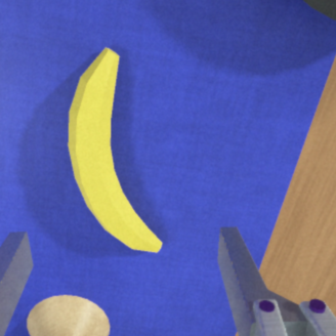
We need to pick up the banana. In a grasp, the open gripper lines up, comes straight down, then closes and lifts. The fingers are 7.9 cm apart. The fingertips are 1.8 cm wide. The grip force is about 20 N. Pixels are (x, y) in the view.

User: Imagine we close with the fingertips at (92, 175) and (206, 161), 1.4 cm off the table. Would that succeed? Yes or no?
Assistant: No
